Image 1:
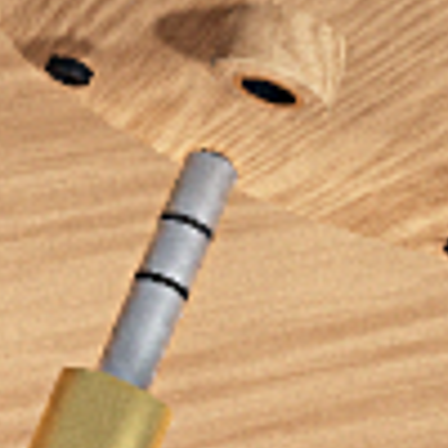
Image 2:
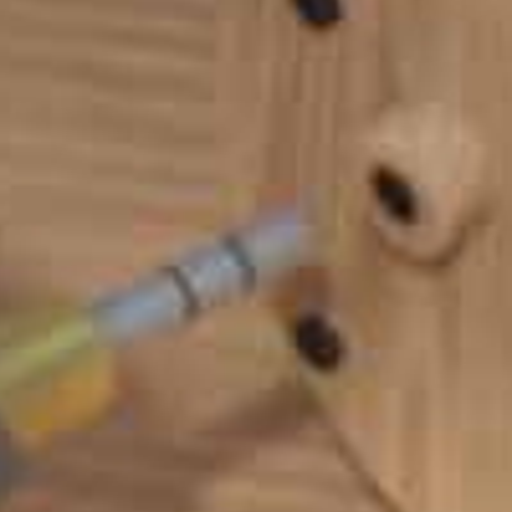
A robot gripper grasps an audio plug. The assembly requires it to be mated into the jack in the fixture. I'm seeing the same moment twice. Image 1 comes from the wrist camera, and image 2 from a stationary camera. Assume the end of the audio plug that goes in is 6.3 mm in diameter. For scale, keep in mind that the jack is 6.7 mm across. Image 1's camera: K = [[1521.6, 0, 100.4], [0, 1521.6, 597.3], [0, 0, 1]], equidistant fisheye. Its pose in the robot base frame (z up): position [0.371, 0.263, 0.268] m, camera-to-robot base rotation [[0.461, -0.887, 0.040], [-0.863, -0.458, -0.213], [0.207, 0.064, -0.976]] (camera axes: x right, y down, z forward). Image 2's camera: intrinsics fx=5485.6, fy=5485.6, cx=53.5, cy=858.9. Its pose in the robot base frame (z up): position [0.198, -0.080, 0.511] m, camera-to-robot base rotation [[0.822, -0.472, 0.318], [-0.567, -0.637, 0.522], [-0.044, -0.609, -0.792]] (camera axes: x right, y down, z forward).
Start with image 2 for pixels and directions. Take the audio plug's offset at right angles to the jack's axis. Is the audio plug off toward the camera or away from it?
away

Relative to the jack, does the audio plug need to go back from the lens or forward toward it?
Forward toward the lens, 1.7 mm.

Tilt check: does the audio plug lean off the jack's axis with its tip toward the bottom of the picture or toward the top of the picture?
down

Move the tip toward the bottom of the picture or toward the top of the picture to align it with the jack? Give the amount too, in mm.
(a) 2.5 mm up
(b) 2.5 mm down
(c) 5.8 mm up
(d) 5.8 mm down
b

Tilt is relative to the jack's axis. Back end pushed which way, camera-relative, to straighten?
Away from the camera.

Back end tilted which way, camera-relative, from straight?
Toward the camera.

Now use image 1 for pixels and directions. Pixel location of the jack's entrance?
(268, 91)

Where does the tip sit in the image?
(215, 159)

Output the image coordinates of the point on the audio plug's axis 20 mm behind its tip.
(150, 313)

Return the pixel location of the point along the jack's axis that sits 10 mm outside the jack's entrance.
(239, 168)

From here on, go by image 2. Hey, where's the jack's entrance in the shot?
(394, 195)

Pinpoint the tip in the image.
(301, 230)

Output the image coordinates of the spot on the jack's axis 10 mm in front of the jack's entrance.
(323, 245)

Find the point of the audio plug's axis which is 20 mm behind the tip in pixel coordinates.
(150, 309)

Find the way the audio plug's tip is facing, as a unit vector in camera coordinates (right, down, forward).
[0.78, -0.45, 0.44]

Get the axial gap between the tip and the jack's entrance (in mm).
10.3

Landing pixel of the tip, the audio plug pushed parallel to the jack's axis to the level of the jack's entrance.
(374, 179)

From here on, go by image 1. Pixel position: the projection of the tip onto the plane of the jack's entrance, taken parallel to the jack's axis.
(245, 80)

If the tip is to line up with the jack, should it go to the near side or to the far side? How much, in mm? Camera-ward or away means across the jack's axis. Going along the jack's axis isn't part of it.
0.7 mm to the far side

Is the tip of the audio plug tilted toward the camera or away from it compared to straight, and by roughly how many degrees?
Away from the camera, 7°

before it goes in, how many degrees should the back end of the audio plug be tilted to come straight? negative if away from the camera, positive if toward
-7°
